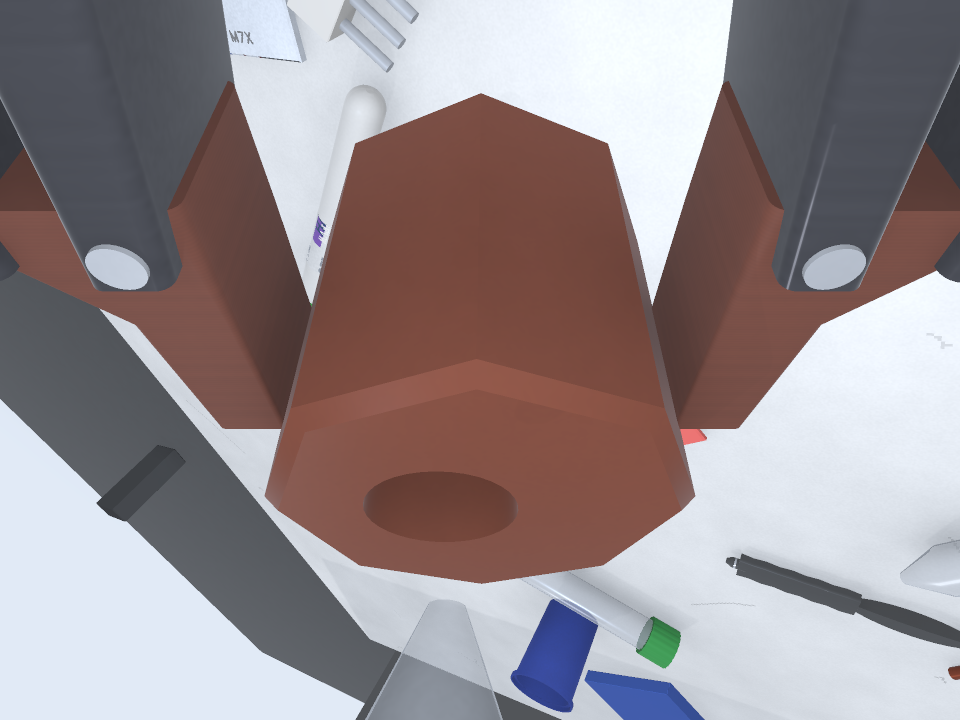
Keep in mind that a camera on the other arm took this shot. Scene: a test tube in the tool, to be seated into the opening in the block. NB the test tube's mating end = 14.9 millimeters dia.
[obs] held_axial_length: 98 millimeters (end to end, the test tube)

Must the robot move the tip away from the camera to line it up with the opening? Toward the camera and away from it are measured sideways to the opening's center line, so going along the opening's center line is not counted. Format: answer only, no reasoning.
Yes
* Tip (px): (447, 606)
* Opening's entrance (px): (441, 510)
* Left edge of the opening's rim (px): (363, 507)
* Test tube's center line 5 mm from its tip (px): (442, 660)
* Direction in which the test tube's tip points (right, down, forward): [0.05, -0.76, 0.65]
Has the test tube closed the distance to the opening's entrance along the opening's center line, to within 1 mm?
No
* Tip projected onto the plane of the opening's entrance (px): (451, 504)
